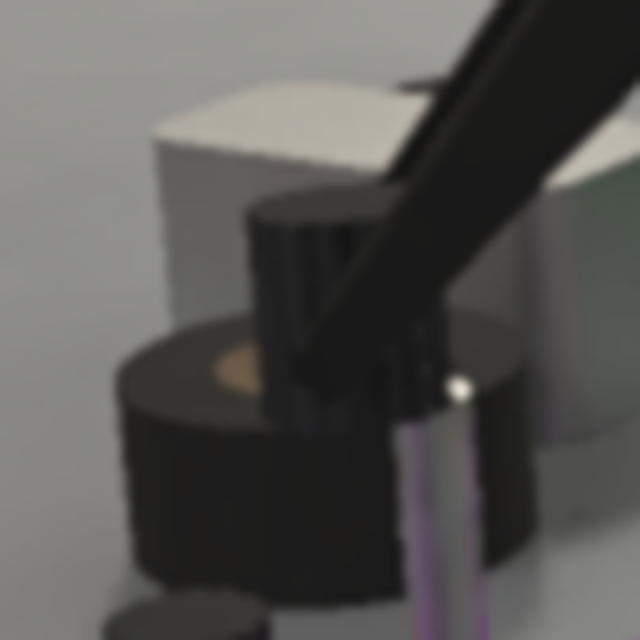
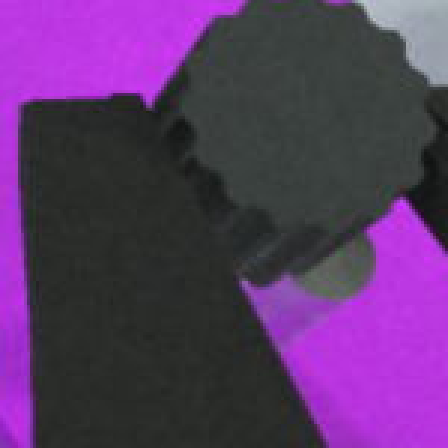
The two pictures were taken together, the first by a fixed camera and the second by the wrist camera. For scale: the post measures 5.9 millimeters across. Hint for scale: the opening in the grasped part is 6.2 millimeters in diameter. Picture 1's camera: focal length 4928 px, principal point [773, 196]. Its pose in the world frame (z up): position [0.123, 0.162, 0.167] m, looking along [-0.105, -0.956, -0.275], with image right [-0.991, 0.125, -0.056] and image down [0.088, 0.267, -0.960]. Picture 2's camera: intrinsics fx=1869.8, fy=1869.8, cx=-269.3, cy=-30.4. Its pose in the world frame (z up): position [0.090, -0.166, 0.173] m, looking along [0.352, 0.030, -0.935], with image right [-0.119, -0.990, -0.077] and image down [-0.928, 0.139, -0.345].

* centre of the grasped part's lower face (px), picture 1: [357, 410]
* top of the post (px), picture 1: [430, 391]
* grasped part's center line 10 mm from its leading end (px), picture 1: [347, 281]
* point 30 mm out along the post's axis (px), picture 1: [400, 12]
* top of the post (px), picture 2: [329, 255]
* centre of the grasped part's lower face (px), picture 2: [238, 177]
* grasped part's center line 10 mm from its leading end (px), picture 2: [279, 136]
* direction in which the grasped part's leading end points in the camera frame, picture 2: [0.00, 0.35, 0.94]
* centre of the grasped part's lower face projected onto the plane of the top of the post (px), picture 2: [236, 179]
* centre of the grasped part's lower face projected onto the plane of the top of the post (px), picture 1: [358, 417]
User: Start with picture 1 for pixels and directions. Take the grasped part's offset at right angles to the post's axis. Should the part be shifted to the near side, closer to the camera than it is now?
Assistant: No
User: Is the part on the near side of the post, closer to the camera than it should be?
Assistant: Yes
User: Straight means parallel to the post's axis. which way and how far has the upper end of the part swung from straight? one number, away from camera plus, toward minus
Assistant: +4.2°
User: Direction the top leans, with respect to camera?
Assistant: Away from the camera.
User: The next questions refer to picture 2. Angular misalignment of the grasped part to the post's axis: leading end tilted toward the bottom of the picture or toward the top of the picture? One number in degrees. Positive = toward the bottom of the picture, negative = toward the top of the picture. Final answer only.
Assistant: 0.4
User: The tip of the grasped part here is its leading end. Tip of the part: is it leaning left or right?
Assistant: Left.
